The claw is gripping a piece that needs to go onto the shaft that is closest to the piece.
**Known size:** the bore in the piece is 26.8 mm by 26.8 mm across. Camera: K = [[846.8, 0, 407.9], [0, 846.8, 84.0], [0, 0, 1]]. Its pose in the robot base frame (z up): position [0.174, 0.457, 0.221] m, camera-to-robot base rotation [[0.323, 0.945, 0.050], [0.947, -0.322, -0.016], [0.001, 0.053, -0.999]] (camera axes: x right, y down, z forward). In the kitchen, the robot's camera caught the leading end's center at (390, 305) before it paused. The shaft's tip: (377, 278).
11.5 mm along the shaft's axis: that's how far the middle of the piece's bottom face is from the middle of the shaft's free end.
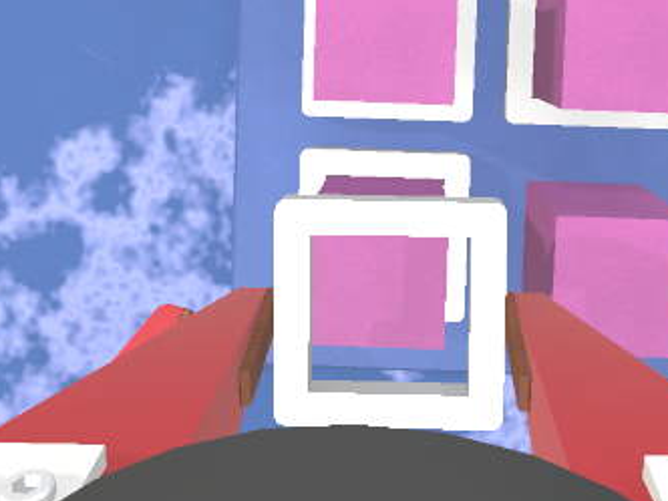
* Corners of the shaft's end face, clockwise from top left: (309, 206), (449, 211), (444, 349), (305, 344)
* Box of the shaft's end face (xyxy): [305, 206, 449, 349]
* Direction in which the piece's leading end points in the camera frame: [0.02, -0.06, 1.00]
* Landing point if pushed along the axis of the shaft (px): (391, 285)
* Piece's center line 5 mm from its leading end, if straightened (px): (390, 314)
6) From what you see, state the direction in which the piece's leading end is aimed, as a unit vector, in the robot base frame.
[0.00, 0.02, -1.00]
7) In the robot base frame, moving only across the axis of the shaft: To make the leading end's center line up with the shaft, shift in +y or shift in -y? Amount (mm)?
2 mm -y
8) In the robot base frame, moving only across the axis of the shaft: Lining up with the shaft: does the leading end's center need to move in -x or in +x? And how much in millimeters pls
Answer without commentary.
2 mm -x
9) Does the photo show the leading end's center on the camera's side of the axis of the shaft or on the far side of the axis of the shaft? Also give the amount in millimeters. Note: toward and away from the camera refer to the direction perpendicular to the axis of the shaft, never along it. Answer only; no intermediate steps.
1 mm to the far side
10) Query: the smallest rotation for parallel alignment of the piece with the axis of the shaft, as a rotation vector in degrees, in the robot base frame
[-1, 0, 0]
